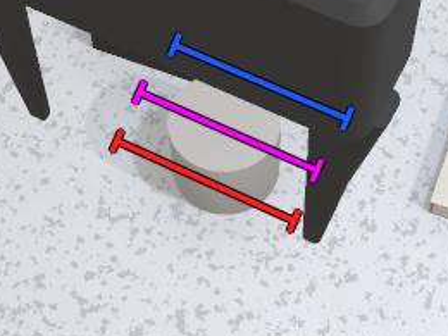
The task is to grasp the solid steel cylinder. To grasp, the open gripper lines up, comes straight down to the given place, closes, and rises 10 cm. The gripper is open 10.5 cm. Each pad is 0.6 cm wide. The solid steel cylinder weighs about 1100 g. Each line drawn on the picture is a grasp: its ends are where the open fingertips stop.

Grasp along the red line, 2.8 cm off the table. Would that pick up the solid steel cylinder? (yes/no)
no
